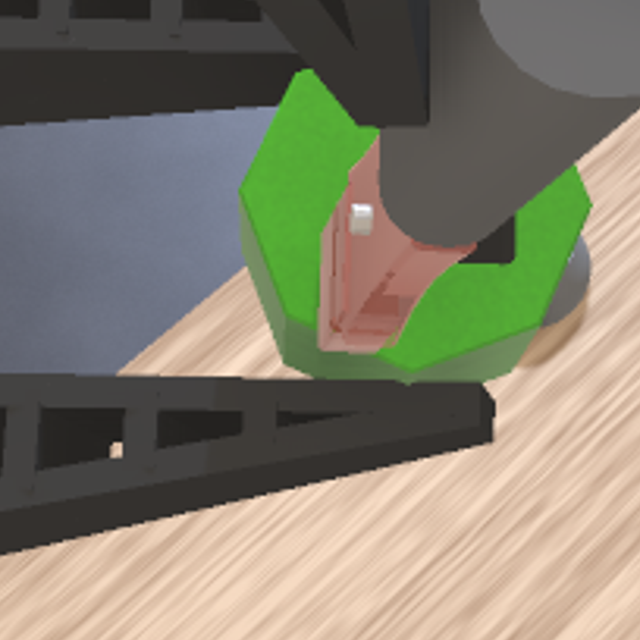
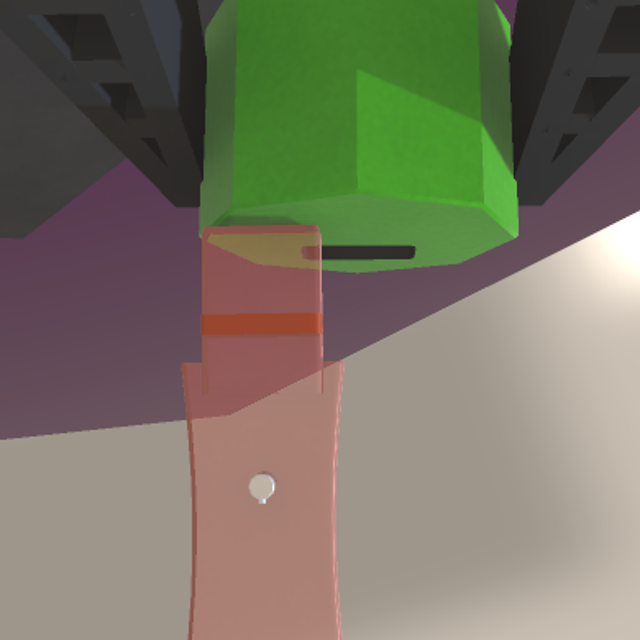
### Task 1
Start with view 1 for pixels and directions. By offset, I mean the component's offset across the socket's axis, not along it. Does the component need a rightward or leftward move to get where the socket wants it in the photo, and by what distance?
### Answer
Rightward, 12.3 mm
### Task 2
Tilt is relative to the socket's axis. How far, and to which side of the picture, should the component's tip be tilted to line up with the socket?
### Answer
6° to the right
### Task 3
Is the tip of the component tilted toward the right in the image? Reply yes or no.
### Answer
no
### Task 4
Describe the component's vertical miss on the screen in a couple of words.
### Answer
Too far down
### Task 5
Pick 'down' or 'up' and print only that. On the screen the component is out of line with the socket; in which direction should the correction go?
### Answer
up
